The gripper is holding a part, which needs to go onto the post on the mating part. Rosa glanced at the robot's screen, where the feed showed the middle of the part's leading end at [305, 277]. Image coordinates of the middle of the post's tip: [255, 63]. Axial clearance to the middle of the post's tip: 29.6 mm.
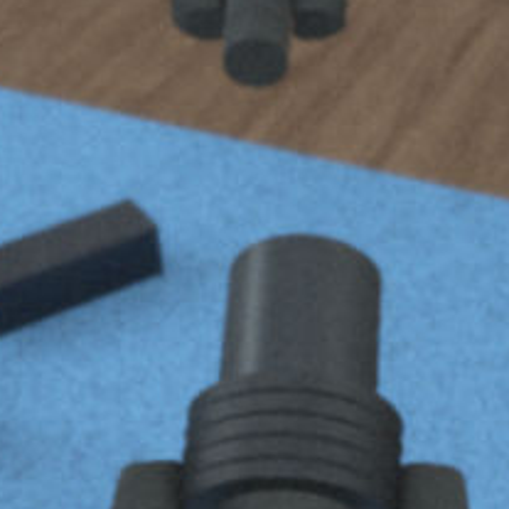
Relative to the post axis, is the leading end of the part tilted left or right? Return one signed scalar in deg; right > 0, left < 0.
2.3
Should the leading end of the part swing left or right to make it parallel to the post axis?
Left
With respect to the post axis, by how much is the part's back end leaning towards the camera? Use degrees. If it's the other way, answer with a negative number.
-2.4
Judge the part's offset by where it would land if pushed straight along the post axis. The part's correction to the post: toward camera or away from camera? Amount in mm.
Toward camera, 0.6 mm.
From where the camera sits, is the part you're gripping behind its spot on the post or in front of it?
Behind
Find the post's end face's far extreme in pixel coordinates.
[255, 88]
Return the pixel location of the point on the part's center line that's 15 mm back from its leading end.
[296, 402]
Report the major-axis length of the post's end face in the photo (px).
67
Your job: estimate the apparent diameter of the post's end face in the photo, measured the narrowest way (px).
50
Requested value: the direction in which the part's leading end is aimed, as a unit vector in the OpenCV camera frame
[0.06, -0.90, 0.43]
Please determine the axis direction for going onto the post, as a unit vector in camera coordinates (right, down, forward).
[0.01, -0.89, 0.46]
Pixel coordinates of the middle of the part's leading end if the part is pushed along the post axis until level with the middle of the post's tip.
[310, 70]
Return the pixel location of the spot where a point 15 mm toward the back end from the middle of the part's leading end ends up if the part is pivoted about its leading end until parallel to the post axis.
[303, 399]
